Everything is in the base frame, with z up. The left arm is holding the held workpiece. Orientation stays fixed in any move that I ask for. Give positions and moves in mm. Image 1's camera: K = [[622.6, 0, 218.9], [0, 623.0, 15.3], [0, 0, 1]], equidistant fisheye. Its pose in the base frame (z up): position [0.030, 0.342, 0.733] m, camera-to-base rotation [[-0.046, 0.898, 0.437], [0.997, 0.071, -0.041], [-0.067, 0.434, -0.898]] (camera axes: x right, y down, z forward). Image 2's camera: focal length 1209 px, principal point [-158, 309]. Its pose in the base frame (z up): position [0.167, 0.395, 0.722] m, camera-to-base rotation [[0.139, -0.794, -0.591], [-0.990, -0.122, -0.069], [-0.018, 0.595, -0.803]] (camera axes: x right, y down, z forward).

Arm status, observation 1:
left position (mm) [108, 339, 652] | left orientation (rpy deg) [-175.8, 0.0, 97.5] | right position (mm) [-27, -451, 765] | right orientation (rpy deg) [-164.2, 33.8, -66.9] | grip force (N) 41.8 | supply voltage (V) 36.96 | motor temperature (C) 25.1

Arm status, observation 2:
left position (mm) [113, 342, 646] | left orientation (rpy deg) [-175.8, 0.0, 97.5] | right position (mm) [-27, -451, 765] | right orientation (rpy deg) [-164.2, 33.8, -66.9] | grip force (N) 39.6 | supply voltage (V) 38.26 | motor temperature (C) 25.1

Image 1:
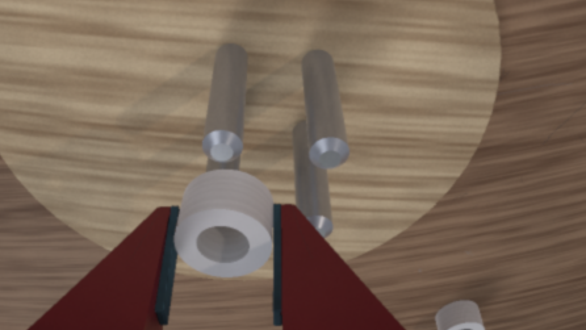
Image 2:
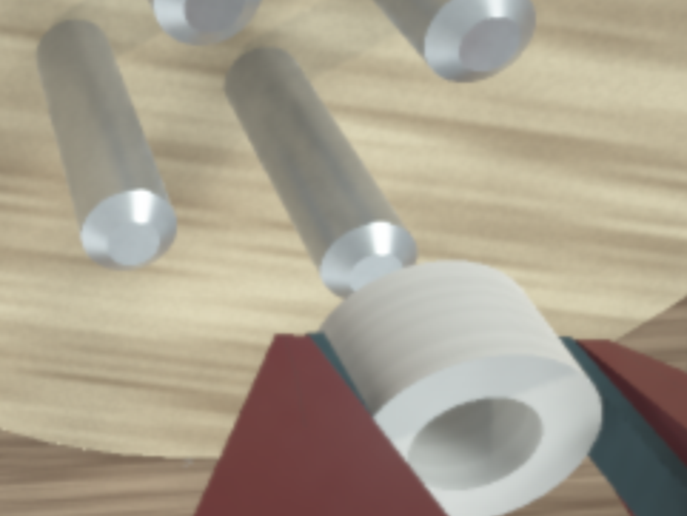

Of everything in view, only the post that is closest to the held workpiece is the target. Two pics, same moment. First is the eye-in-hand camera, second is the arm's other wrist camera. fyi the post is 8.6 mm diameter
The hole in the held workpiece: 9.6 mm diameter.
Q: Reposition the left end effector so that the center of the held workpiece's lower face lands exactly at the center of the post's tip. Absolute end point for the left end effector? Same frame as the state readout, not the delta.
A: [111, 340, 633]
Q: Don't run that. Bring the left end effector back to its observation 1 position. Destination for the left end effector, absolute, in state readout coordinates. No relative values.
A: [108, 339, 652]
